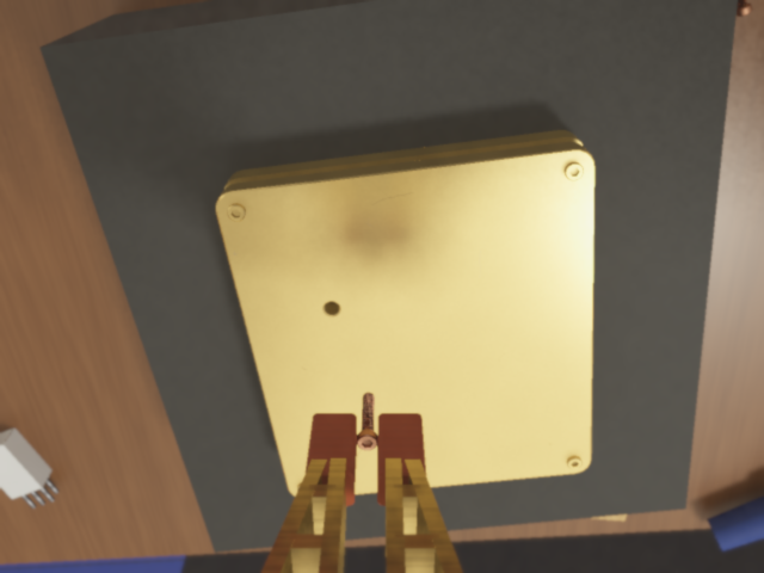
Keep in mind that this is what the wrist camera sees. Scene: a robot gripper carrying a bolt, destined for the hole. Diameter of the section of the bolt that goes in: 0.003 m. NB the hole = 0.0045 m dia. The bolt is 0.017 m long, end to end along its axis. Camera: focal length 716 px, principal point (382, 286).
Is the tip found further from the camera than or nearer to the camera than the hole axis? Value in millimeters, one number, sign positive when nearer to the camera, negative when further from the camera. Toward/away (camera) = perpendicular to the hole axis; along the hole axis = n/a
-3.8
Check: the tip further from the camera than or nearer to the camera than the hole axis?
further
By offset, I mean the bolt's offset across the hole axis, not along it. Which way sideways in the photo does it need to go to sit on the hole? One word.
left
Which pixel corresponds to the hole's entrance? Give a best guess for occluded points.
(331, 309)
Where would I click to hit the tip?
(368, 396)
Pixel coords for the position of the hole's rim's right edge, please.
(339, 309)
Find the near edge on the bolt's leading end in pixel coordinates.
(369, 391)
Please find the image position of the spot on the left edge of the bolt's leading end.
(362, 396)
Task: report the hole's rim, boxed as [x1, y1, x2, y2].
[323, 302, 339, 315]
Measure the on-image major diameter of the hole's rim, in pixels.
16 px
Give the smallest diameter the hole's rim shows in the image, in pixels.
14 px
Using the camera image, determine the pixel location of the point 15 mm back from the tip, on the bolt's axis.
(367, 438)
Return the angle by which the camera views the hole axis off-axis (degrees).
31 degrees
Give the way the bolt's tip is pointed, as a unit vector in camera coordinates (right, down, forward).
[0.00, -0.48, 0.88]
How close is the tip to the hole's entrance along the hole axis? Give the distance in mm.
33.8 mm
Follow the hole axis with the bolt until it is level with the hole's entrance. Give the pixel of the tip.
(370, 323)
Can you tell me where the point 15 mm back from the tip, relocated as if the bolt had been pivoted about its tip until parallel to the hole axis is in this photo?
(367, 438)
